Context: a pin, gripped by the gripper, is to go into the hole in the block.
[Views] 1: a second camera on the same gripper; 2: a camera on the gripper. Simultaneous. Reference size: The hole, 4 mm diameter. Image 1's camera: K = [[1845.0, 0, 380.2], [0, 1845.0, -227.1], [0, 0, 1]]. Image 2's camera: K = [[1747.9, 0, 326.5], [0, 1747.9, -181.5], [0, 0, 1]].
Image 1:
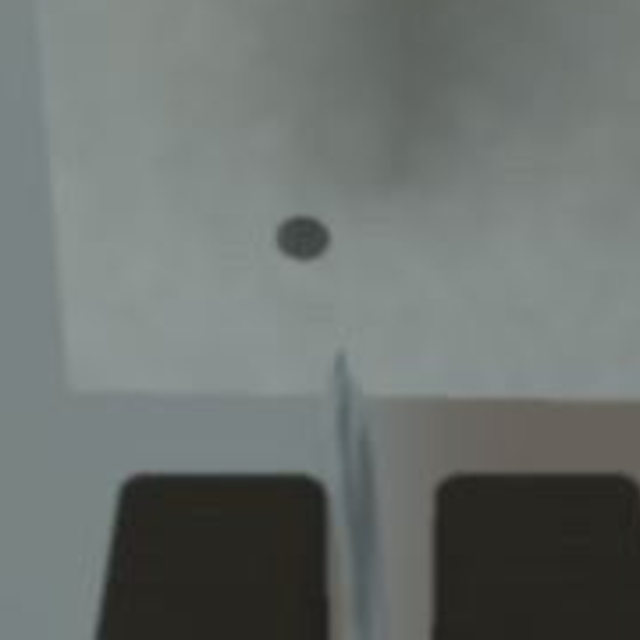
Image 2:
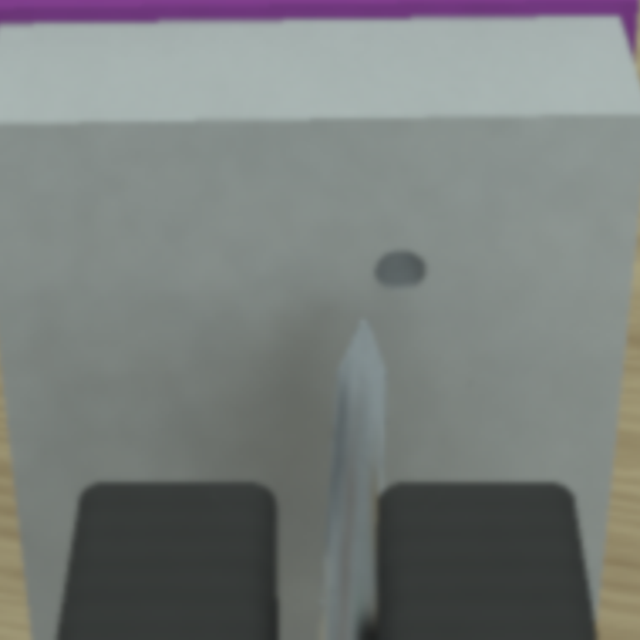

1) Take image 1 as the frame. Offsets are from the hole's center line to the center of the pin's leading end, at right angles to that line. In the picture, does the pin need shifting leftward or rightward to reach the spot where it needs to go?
It needs shifting leftward.
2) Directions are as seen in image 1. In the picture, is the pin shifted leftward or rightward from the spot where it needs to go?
It's shifted rightward.
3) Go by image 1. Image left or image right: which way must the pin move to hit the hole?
Image left
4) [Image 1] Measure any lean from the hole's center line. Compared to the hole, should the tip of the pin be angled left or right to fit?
Right.
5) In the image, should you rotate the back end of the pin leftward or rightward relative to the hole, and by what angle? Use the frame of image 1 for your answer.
Leftward, 5°
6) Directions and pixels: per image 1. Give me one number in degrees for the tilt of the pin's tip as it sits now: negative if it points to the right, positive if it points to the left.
+5°
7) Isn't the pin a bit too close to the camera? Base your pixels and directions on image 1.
No
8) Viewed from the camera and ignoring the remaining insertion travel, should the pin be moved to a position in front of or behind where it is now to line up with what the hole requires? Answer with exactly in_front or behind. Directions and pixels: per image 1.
in_front
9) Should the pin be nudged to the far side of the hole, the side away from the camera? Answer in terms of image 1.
No
